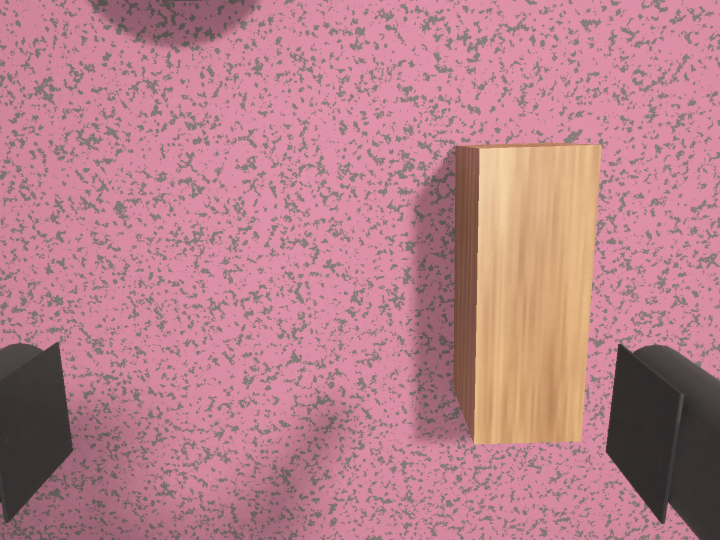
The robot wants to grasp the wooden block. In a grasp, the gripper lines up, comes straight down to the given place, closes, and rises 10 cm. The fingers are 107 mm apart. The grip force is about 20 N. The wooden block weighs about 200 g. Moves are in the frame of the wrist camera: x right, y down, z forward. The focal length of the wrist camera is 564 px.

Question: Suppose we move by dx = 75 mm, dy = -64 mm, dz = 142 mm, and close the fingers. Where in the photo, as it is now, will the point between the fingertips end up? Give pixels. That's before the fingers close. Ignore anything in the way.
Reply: (518, 183)

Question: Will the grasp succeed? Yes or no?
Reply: Yes

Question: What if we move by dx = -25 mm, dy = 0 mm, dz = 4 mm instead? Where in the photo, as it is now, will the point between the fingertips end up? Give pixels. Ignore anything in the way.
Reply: (216, 393)

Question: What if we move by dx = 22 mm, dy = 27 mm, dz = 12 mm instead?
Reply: (440, 509)
